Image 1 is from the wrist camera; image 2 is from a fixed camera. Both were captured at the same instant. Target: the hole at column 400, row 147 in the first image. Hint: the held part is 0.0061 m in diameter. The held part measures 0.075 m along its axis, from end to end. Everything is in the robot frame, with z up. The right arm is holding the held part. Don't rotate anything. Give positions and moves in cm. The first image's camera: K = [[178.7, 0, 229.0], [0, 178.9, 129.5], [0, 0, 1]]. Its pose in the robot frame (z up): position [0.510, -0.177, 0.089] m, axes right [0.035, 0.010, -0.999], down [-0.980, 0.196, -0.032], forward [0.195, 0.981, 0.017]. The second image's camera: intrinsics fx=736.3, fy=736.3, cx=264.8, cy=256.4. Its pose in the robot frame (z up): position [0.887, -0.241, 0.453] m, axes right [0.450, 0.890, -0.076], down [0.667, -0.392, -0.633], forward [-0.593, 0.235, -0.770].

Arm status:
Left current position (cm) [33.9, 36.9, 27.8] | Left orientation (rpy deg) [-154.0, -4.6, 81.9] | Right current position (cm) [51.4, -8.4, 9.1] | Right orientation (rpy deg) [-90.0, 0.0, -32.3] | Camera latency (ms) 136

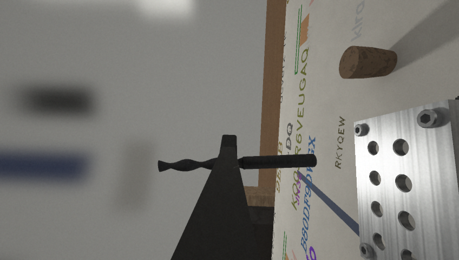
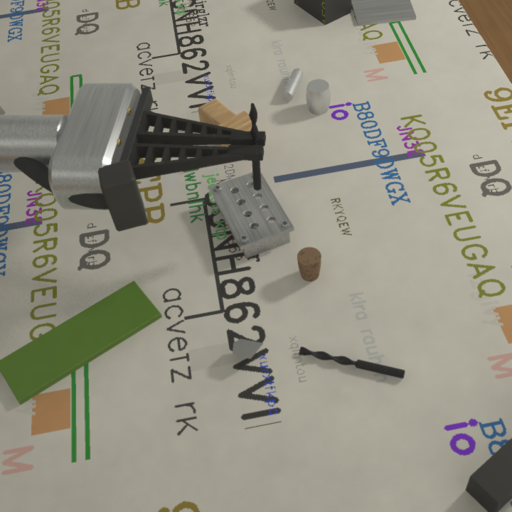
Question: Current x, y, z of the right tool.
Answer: [51.4, -8.4, 9.1]
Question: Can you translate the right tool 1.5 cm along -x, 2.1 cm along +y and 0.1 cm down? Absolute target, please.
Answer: [49.9, -6.3, 9.0]
